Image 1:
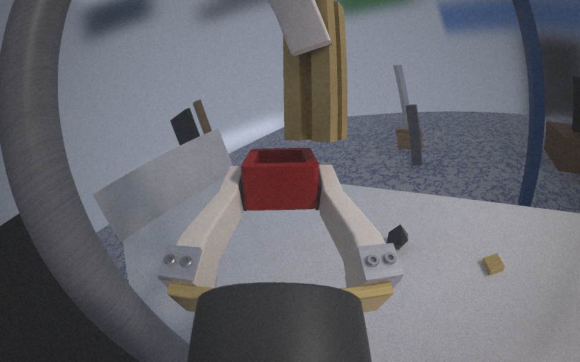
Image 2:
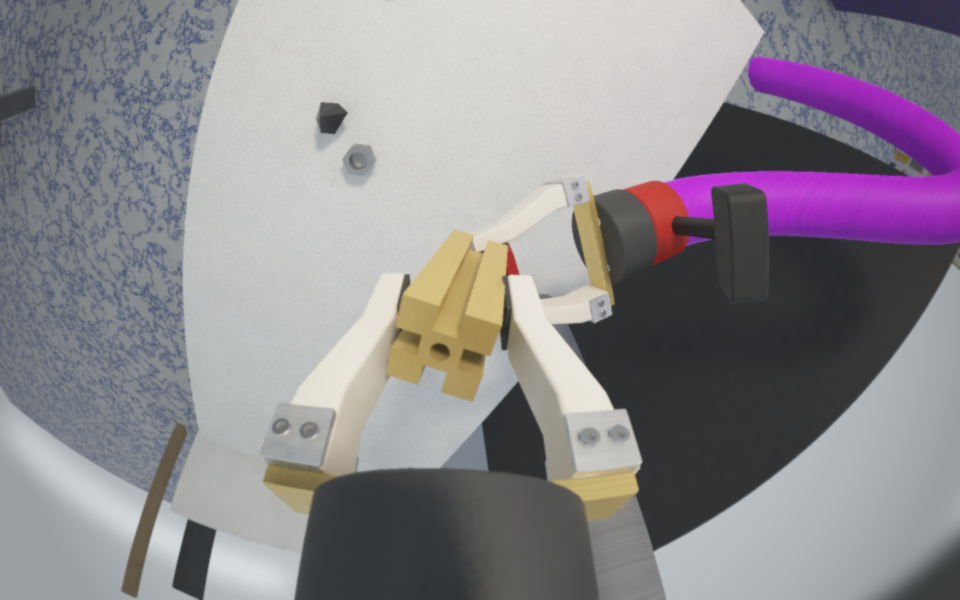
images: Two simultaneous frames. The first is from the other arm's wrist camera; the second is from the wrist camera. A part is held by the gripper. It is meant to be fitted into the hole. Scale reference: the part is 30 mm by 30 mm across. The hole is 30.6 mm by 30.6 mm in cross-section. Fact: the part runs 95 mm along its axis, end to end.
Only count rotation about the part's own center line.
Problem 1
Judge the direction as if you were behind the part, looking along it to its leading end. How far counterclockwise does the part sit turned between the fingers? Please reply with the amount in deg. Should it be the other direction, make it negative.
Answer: -15
